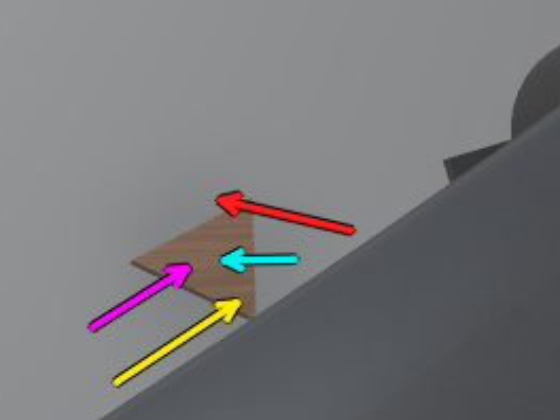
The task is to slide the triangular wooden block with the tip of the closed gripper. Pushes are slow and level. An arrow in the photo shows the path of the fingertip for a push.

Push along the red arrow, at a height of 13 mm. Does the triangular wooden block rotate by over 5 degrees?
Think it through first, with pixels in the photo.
The push goes from (351, 230) to (220, 200).
In the photo, it goes mostly left.
The center of mass is at (210, 260).
The push's line passes above the center of mass.
Pushing left, above the center of mass, turns it counterclockwise.
Answer: Yes
